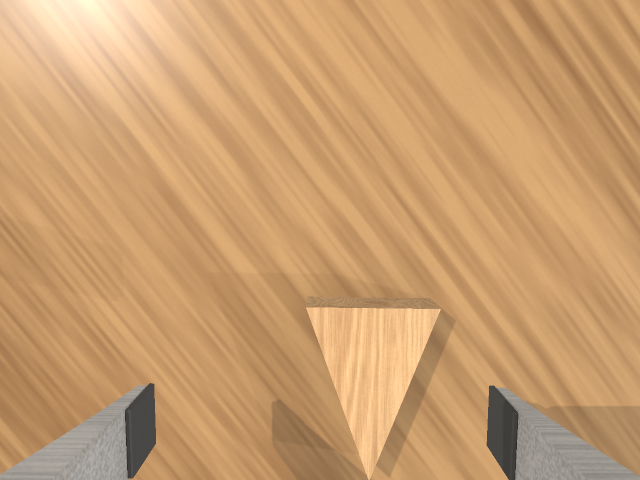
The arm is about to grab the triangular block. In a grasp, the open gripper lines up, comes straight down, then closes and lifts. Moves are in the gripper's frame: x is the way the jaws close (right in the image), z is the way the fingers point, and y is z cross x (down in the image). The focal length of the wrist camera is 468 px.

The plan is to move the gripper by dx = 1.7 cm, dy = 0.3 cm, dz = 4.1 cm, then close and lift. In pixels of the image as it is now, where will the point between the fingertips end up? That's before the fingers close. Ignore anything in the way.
(370, 368)

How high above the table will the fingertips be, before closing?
0.9 cm

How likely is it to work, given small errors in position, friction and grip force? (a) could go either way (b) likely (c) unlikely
b
